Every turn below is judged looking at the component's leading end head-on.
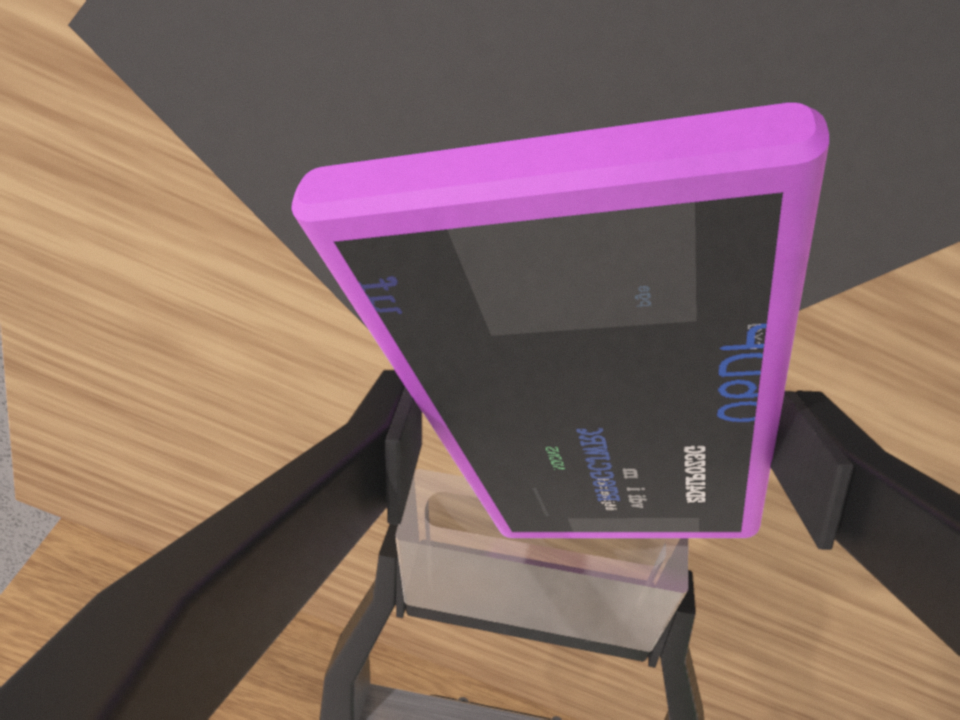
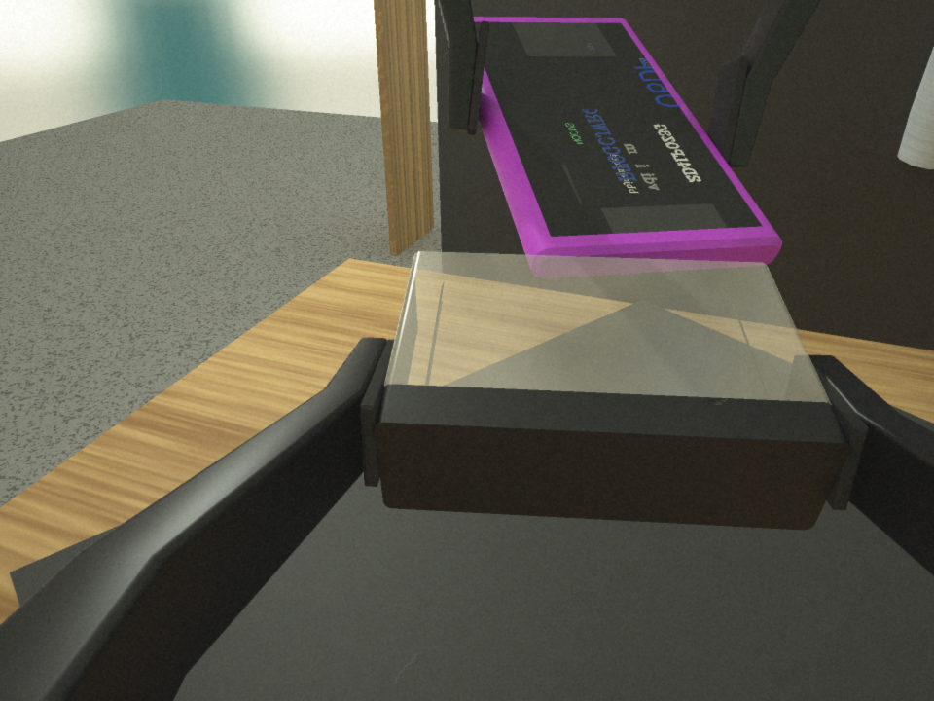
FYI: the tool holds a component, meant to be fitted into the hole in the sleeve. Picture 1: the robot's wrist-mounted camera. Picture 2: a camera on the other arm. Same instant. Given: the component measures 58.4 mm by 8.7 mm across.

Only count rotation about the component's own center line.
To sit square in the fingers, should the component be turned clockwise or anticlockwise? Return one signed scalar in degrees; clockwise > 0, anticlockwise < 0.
1
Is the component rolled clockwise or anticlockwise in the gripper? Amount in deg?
anticlockwise, 1 degree
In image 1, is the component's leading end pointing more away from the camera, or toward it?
away
